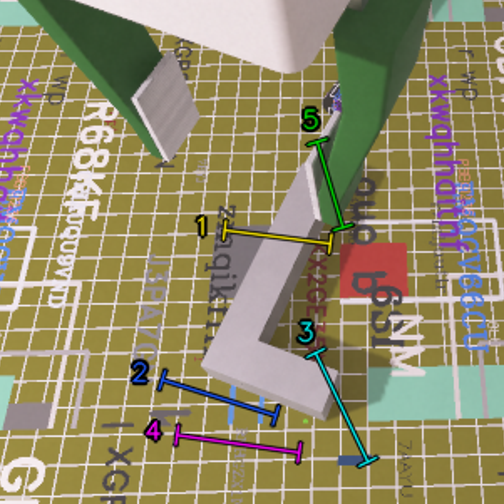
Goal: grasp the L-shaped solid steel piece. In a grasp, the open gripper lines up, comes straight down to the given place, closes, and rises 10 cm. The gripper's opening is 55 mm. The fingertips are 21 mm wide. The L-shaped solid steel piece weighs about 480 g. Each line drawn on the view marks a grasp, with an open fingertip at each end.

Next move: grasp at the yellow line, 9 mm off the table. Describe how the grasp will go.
It's held firmly, and lifts cleanly.
